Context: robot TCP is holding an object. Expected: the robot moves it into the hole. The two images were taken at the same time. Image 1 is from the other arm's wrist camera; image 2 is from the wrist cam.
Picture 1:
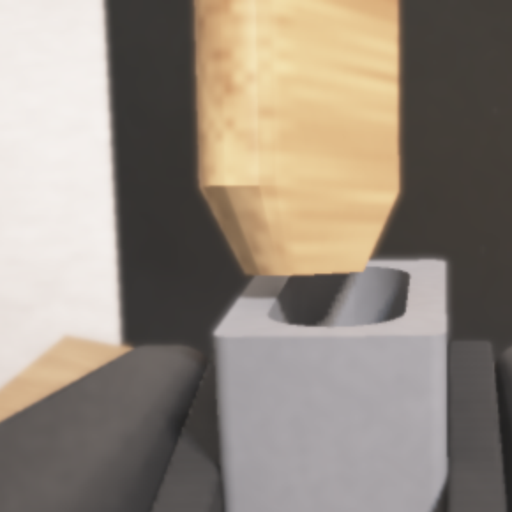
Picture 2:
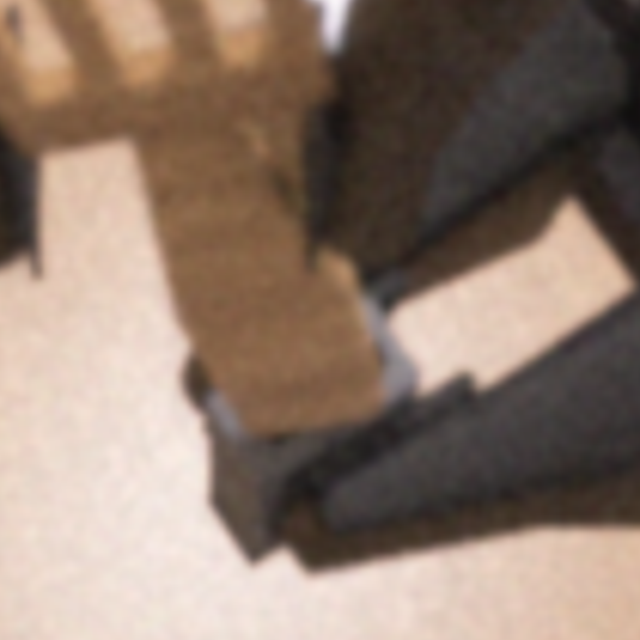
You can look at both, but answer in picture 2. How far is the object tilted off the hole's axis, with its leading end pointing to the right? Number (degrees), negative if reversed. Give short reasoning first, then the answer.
Leading end at (314, 409)
50 mm back along its center line: (262, 295)
If it were straight, that would be at (342, 247)
The difference has a component of 71.0 px to the left
At about 12.91 px/mm, that's 71.0 / 12.91 = 5.5 mm
Its rear end leans asin(5.5 / 50) = 6° that way, so its leading end points to the right
So: +6
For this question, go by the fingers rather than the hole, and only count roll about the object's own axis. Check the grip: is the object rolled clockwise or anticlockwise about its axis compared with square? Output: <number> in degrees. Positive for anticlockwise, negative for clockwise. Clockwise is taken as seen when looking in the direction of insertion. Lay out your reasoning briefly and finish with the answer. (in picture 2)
Across its leading end, its midline runs from (270, 416) to (358, 401)
Square in the fingers, that would run from (270, 411) to (358, 407)
So it's rolled about 7° anticlockwise
So: +7
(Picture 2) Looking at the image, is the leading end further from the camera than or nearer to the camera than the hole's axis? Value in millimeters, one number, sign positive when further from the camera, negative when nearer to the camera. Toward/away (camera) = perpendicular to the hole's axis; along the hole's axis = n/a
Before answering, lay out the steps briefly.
Picture 2: leading end at (314, 409), hole at (315, 387)
Picture 1: leading end at (306, 272), hole at (343, 293)
Let g be the gap along the axis, d the offset away from picture 2's camera, and s the offset to the right in picture 2
s ≈ 0.2 mm
In picture 2 it looks -2.1 mm out along the axis: 0.26 g + 0.96 d = -2.1
In picture 1 it looks 1.0 mm out along the axis: 0.98 g - 0.14 d - 0.12 s = 1.0
Solving: g = 0.7 mm, d = -2.4 mm
So: -2.4
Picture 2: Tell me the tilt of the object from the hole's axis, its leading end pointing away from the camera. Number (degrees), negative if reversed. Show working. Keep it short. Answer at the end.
Leading end at (314, 409)
50 mm back along its center line: (262, 295)
If it were straight, that would be at (342, 247)
The difference has a component of 59.6 px nearer to the camera
At about 12.28 px/mm, that's 59.6 / 12.28 = 4.9 mm
Its rear end leans asin(4.9 / 50) = 6° that way, so its leading end points further from the camera
So: +6
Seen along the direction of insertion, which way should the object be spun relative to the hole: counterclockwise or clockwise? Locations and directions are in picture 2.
It should be spun counterclockwise.
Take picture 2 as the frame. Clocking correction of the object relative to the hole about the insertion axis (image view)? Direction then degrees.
CCW 24 deg
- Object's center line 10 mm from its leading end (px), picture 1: (303, 62)
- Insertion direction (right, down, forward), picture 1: [0.01, 0.96, 0.29]
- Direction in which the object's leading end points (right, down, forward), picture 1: [0.00, 0.99, 0.14]
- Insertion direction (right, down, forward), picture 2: [0.00, 0.32, 0.95]
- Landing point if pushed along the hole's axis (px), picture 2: (313, 411)
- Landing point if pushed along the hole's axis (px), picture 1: (307, 288)
